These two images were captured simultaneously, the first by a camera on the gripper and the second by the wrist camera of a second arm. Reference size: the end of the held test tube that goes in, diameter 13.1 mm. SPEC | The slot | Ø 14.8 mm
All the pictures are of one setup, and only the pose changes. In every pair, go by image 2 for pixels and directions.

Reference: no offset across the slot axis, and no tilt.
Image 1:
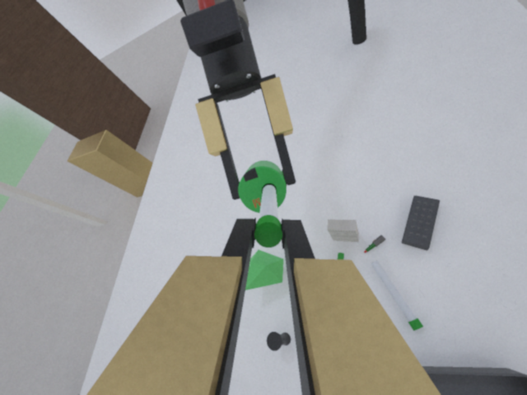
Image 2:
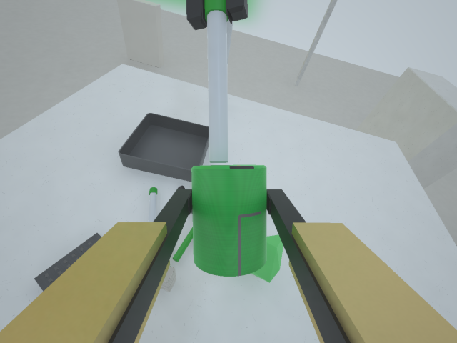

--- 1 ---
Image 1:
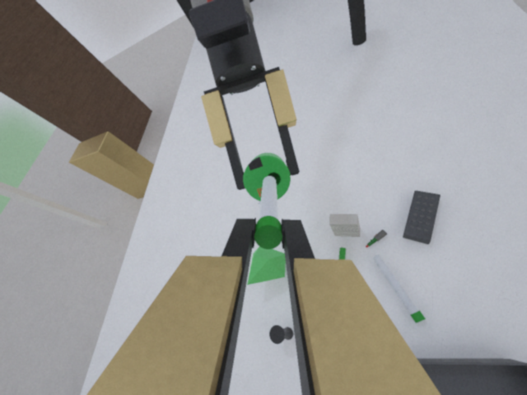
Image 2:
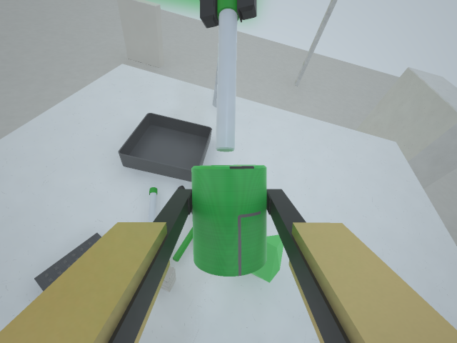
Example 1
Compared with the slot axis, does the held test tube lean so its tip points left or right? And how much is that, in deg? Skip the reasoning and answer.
left, 2.1°
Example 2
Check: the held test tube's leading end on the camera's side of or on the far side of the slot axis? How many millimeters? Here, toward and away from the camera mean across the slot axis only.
camera's side, 1 mm
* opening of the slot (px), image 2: (218, 165)
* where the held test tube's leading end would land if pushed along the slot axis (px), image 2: (225, 165)
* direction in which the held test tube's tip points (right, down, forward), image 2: [-0.02, 1.00, -0.06]

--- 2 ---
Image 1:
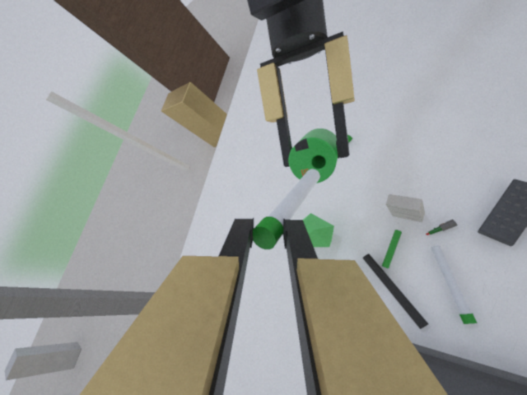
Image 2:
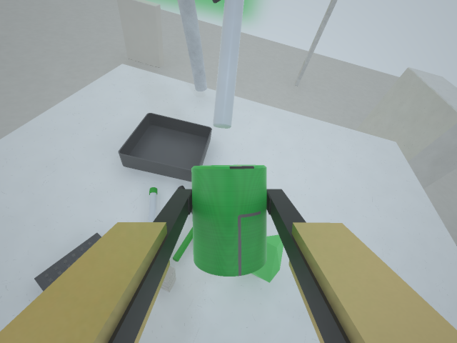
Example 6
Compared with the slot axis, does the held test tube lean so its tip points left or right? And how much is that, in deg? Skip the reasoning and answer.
left, 6.4°
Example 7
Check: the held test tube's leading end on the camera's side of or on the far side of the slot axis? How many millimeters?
far side, 4 mm
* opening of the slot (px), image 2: (218, 165)
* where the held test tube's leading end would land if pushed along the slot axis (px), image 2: (222, 165)
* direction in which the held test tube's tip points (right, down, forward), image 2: [-0.10, 0.99, 0.06]

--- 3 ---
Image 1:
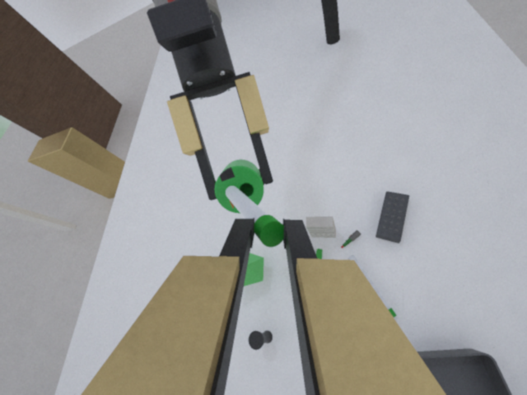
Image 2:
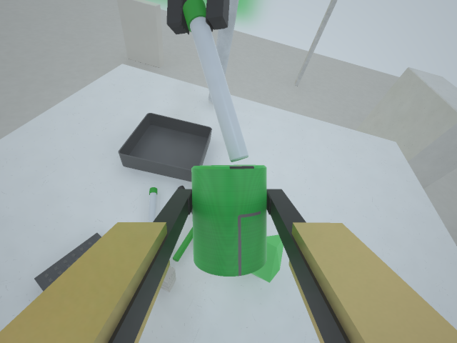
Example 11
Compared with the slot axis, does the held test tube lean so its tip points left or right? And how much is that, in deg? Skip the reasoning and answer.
right, 16.1°
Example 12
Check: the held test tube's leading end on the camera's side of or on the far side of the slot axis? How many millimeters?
camera's side, 3 mm
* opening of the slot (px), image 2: (218, 165)
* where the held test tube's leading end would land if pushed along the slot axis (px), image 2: (239, 165)
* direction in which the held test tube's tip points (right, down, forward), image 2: [0.29, 0.96, -0.02]
